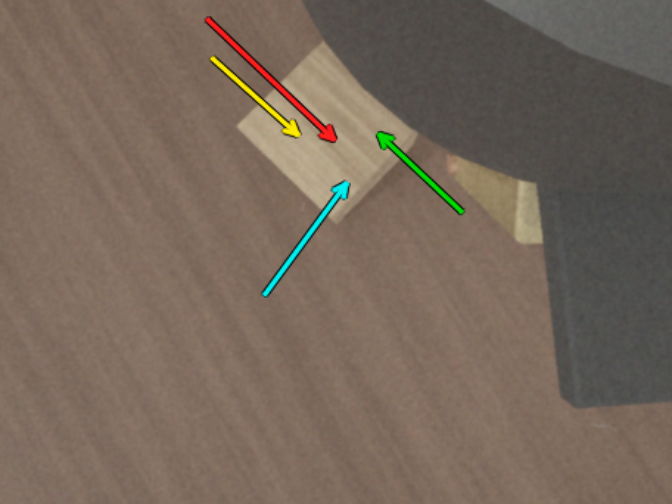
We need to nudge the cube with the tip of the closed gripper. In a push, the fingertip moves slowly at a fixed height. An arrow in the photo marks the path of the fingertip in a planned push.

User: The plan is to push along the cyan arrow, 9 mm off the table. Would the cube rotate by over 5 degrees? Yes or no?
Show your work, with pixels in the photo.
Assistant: The push goes from (265, 294) to (346, 184).
In the photo, it goes mostly up.
The center of mass is at (332, 137). Projected to the push's height, it's at (334, 142).
The push's line passes right of the center of mass.
Pushing up, right of the center of mass, turns it counterclockwise.
Answer: Yes
